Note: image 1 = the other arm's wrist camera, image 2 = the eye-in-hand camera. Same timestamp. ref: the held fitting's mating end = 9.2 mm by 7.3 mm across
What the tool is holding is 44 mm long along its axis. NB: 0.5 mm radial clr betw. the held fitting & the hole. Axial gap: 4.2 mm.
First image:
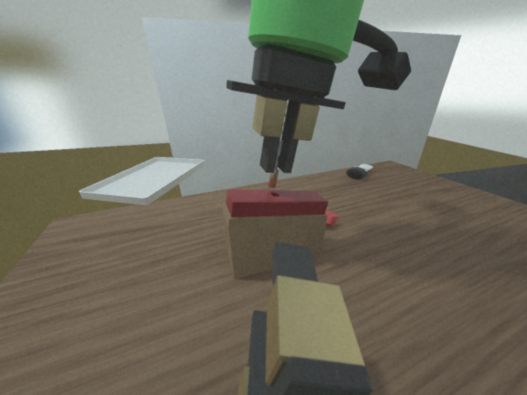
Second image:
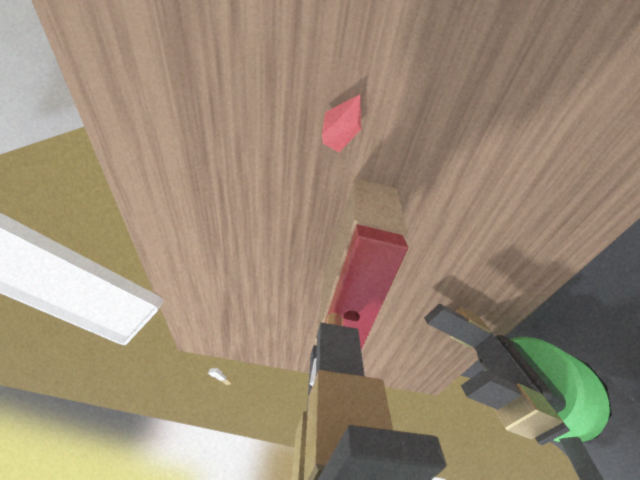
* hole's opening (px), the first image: [274, 194]
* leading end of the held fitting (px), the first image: [271, 186]
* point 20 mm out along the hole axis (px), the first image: [278, 174]
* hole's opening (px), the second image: [351, 316]
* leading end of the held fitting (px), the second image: [335, 318]
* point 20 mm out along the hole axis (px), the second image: [352, 344]
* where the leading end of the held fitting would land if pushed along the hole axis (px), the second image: [335, 313]
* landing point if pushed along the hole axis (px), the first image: [270, 190]
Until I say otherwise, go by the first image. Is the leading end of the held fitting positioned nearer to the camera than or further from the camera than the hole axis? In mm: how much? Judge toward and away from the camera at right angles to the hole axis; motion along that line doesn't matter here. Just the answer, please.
further, 8.9 mm
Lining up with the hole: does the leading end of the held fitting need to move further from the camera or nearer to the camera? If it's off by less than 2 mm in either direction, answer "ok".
nearer
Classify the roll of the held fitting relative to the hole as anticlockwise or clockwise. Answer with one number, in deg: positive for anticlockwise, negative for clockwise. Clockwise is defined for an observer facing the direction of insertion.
-30
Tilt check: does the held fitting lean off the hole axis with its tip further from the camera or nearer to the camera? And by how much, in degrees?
nearer, 4°
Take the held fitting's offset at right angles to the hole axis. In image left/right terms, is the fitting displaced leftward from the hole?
Yes
